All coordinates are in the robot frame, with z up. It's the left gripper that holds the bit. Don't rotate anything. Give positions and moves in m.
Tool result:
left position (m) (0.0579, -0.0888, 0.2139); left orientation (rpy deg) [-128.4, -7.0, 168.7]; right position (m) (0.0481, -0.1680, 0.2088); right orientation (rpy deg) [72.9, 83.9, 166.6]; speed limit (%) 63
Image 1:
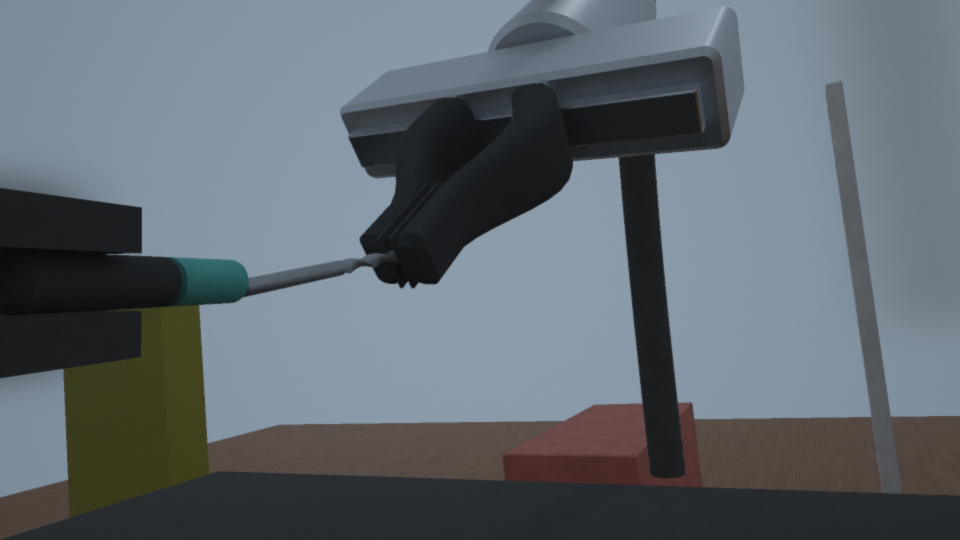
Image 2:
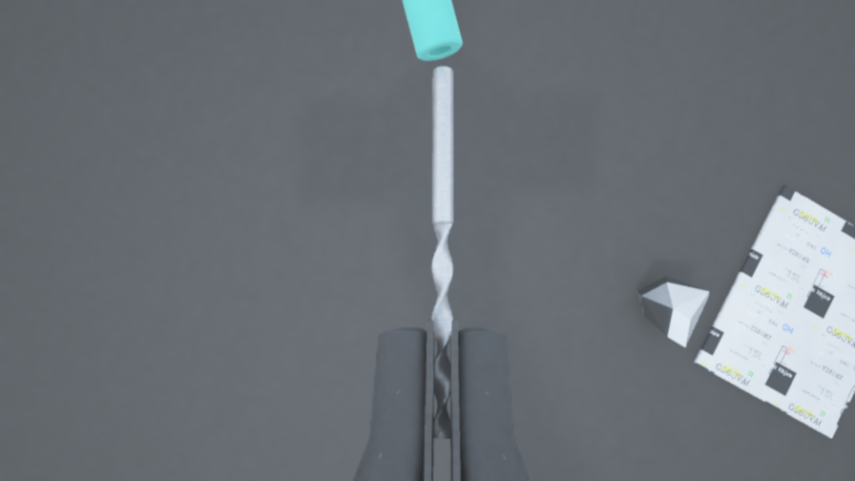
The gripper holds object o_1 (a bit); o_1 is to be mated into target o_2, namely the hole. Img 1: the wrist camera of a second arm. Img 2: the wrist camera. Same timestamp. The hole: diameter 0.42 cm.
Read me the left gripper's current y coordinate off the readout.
-0.0888
